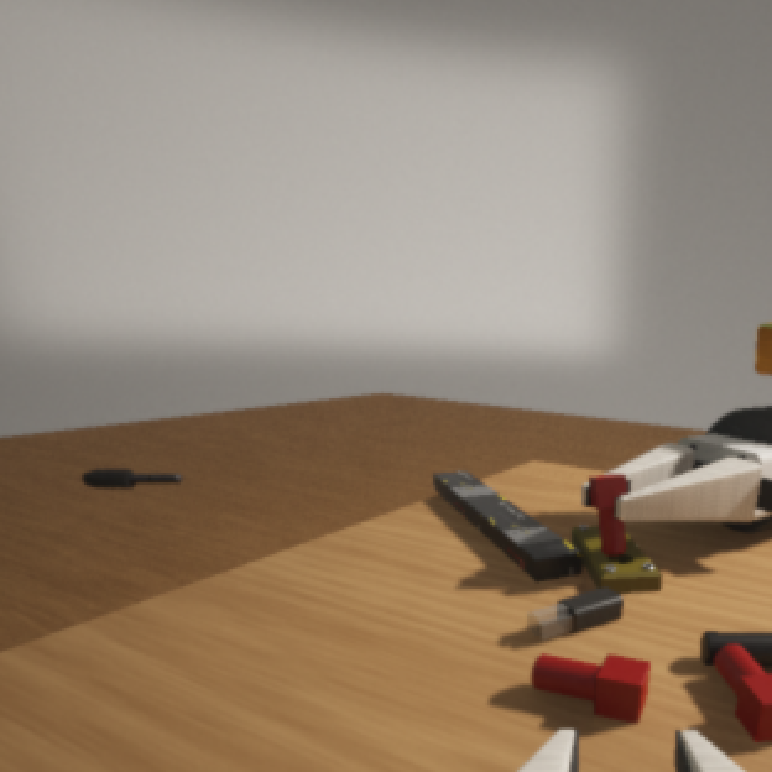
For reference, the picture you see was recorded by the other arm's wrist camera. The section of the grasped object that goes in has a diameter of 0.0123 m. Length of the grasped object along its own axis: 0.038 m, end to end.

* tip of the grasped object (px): (614, 553)
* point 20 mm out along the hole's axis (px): (623, 520)
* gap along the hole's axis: 3.1 mm
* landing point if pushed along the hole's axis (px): (614, 559)

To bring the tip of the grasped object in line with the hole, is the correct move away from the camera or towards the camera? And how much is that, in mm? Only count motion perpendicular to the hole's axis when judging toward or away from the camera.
Unclear from this view: somewhere between 2.0 mm towards and 12.0 mm away. A closer look or another angle would help.

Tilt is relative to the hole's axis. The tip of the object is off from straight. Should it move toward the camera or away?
away

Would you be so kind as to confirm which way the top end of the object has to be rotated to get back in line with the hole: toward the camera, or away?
Toward

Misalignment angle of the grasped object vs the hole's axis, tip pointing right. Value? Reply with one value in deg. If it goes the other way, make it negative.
9

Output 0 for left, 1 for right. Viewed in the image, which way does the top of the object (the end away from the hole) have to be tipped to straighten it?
1
